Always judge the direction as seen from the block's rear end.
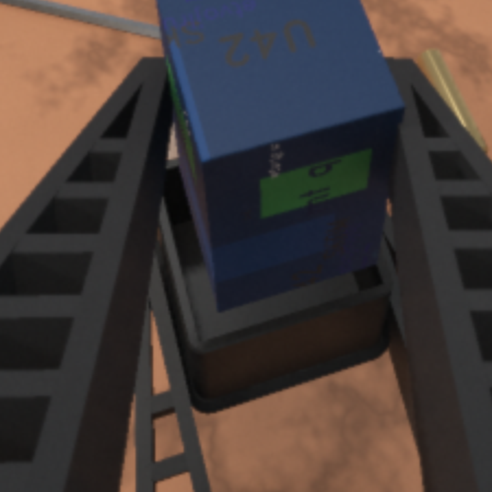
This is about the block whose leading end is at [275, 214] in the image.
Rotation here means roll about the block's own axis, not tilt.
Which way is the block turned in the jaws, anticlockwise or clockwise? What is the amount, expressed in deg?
16.9° anticlockwise
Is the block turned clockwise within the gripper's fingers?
No
